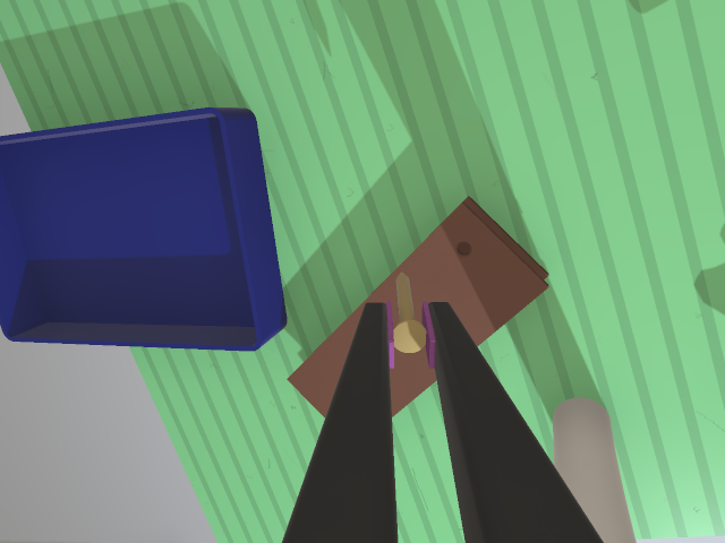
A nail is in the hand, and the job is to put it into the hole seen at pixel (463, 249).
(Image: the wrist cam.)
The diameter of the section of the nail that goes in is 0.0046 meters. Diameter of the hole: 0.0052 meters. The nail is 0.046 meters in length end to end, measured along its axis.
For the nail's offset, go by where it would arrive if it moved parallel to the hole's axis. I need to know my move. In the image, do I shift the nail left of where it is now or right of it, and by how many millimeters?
Right of it, 18.1 mm
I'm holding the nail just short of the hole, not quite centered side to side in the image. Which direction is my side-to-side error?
Leftward.
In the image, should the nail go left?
No
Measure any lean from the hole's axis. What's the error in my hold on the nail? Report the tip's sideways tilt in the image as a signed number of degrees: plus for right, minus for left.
-17.6°
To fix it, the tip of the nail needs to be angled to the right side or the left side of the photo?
It needs to be angled to the right side.
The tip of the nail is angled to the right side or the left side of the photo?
It is angled to the left side.
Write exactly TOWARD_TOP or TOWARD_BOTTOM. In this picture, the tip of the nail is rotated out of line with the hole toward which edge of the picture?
TOWARD_TOP
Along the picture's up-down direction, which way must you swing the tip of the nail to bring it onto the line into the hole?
Downward
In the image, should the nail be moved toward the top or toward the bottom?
Top
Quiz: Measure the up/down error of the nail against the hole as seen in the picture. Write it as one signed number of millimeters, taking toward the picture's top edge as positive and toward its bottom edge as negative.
-3.6 mm
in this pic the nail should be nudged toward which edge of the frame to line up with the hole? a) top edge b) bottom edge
a
